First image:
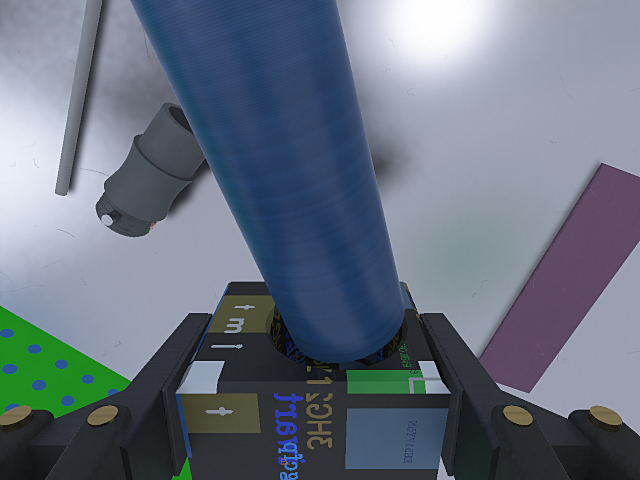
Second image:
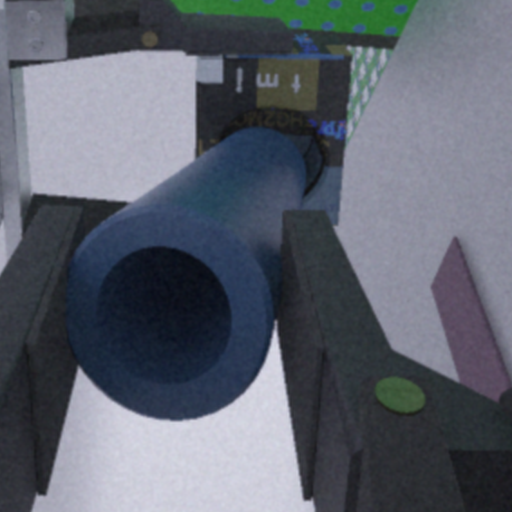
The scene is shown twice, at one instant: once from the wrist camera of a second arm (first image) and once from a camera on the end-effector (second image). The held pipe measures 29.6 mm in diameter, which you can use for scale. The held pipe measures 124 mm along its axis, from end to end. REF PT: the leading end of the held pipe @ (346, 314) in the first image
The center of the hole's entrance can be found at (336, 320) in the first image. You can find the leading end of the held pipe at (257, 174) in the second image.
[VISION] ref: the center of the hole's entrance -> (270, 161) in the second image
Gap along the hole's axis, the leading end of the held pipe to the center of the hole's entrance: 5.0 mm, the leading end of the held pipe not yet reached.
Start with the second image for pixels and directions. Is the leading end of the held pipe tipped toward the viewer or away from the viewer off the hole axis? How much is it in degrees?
Away, 18 deg
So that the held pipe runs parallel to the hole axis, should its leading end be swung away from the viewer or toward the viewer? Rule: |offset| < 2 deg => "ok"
Toward
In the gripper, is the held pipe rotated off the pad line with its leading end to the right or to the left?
Right
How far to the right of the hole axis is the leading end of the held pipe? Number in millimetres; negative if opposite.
-5
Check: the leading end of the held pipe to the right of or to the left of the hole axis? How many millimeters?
Left, 5 mm
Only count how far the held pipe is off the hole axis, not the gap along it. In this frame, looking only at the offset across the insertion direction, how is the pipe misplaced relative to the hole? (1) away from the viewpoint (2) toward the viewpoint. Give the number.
1
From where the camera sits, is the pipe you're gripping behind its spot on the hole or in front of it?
Behind
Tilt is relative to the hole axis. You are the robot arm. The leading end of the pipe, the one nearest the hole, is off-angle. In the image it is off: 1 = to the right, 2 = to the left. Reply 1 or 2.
1
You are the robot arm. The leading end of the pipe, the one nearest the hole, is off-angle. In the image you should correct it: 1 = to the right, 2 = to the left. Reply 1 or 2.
2
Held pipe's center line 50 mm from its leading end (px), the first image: (279, 123)
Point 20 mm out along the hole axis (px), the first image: (337, 253)
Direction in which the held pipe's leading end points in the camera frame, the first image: [0.27, 0.80, 0.53]
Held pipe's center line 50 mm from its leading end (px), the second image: (236, 206)
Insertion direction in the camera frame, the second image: [0.01, -0.31, 0.95]
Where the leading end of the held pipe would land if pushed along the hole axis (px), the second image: (256, 167)
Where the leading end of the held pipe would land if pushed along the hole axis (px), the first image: (345, 330)
